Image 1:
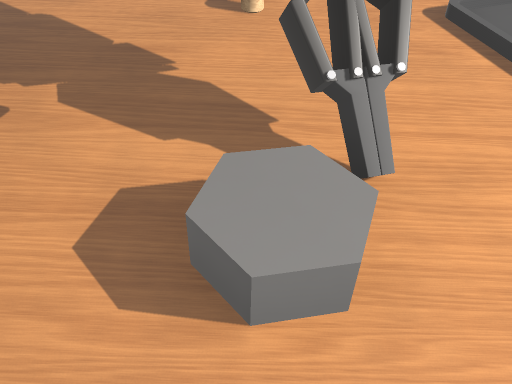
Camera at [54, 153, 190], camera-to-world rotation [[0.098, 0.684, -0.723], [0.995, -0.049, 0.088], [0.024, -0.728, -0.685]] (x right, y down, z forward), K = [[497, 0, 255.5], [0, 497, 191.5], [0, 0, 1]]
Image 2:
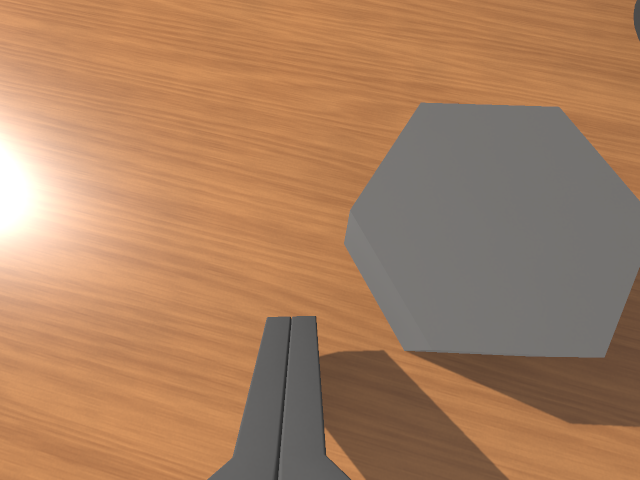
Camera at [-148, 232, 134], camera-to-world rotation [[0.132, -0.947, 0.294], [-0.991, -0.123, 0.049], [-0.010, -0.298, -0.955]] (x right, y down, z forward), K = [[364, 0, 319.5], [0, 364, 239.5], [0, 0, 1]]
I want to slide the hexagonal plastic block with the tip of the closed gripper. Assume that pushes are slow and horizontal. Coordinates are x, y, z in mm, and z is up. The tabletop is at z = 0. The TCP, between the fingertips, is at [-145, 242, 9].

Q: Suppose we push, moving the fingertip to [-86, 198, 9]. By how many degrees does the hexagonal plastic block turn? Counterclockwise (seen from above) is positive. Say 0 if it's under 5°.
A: -27

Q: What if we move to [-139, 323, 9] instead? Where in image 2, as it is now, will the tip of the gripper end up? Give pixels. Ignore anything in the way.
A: [68, 292]

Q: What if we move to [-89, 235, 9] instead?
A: [335, 190]
